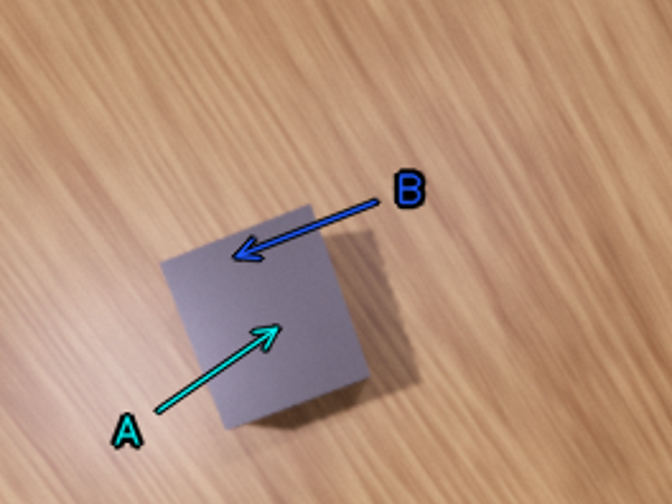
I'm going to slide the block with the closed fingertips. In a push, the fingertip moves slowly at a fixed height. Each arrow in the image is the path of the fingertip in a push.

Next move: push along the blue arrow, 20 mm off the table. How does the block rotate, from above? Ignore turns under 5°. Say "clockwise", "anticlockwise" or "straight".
anticlockwise
